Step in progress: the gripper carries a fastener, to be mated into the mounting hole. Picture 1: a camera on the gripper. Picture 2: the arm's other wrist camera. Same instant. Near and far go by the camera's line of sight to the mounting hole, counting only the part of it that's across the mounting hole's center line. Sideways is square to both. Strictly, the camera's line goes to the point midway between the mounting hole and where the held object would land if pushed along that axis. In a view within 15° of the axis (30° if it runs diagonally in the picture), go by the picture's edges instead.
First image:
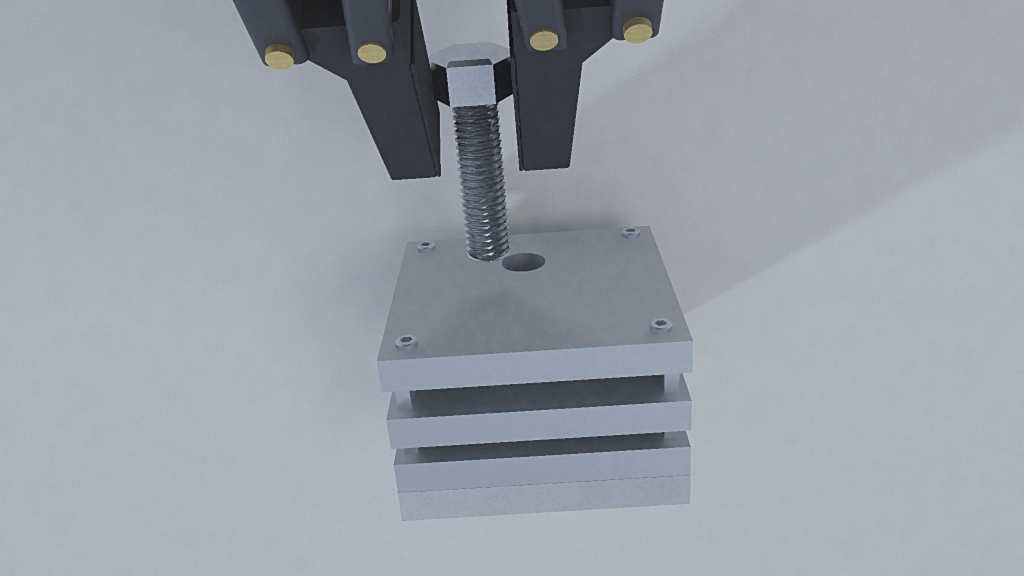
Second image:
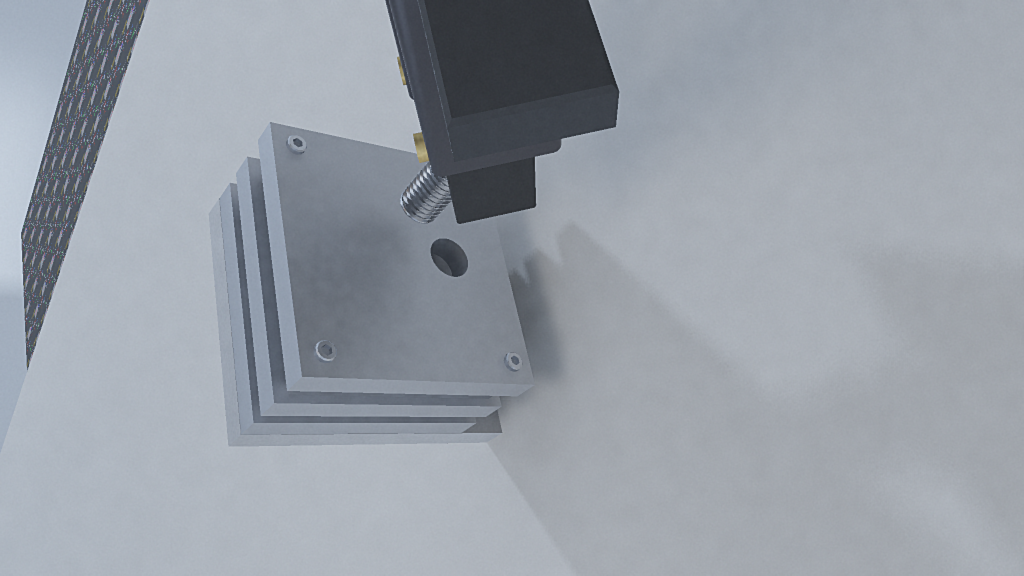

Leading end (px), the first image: [488, 253]
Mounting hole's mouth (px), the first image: [523, 262]
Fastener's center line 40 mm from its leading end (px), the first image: [472, 77]
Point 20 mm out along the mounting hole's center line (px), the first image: [517, 183]
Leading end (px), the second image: [418, 206]
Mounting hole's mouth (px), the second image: [449, 257]
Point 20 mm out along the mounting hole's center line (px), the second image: [495, 214]
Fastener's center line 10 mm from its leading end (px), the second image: [439, 182]
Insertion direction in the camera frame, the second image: [-0.57, 0.46, 0.68]
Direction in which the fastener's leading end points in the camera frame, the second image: [-0.54, 0.46, 0.70]
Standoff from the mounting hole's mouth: 8.2 mm
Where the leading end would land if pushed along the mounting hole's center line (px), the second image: [400, 224]
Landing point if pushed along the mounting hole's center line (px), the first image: [491, 286]
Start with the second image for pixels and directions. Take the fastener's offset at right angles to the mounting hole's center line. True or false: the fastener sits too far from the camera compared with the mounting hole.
False
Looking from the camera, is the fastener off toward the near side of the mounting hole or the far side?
Near side
